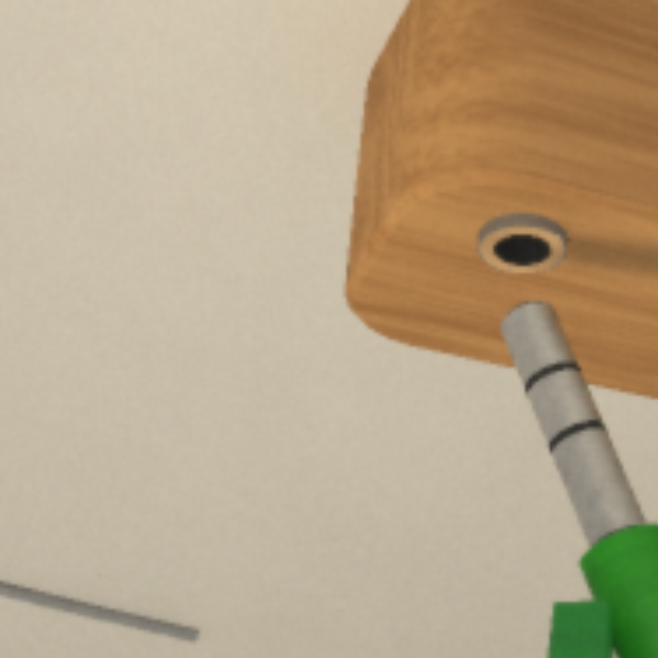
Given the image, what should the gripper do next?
Tilt the held part's tail end 20° to the left and 3° further from the camera, pivoting on its tip. Shift the held part 0.5 mm further from the camera. Then push it straight in.
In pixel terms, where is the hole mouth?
(522, 249)
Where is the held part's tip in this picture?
(524, 312)
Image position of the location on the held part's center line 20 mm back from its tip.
(588, 465)
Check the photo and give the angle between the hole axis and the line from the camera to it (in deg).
57
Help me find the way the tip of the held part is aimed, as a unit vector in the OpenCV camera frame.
[-0.38, -0.82, 0.43]
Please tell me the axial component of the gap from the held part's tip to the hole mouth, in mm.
8.6
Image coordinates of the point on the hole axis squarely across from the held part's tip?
(520, 314)
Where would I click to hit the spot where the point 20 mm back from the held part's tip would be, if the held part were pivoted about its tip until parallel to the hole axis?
(521, 478)
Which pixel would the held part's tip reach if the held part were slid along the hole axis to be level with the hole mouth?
(526, 247)
